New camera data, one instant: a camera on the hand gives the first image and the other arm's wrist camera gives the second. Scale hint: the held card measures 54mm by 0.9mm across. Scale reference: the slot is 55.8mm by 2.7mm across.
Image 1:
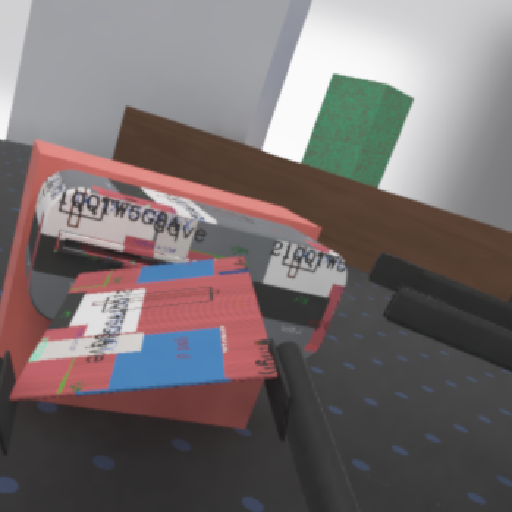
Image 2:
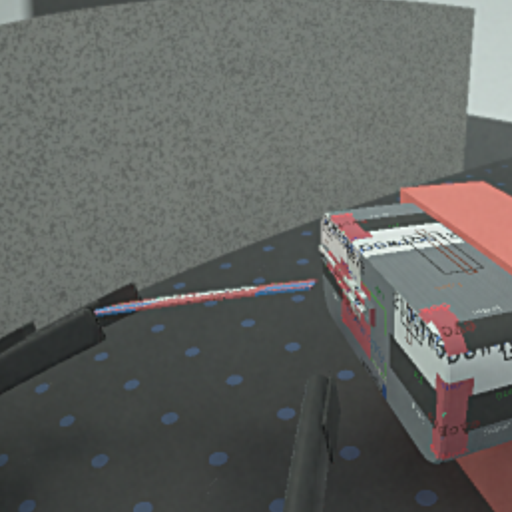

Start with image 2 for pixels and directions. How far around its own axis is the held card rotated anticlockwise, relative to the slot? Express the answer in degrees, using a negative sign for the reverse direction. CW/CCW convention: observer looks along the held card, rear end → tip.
24
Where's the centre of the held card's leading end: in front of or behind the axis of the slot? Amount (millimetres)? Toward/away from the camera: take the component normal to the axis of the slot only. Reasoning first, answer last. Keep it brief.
Image 2: tip at [314, 283], slot at [341, 281]
Image 1: tip at [161, 266], slot at [144, 261]
Let g be the gap along the axis, d the offset away from image 2's camera, and s the offset downward in image 2
s ≈ -0.9 mm
In image 2 it looks 9.9 mm out along the axis: 0.96 g + 0.26 d = 9.9
In image 1 it looks 3.6 mm across the axis (right is positive): -0.93 d - 0.38 s = 3.6
Solving: g = 11.3 mm, d = -3.5 mm
So: in front, 3.5 mm
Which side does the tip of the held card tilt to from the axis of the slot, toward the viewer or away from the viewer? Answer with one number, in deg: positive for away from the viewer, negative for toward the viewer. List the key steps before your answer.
If it were straight, the held card would be seen about 77° from end-on
It's seen about 93° from end-on
Its rear end leans 93 - 77 = 16° away from the viewer, so its tip points toward the viewer
So: -16
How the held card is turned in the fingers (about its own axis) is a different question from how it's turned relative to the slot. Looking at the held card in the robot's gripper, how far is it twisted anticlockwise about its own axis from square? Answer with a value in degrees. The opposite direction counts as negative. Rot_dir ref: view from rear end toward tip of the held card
6
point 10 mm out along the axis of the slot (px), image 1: [150, 270]
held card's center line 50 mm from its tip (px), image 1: [151, 321]
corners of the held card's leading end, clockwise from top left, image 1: [84, 272], [240, 256], [240, 259], [84, 275]
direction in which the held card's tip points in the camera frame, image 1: [0.04, -0.39, 0.92]
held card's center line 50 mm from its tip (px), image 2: [182, 299]
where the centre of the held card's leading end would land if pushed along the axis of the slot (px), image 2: [343, 278]
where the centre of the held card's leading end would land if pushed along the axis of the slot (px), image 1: [154, 256]
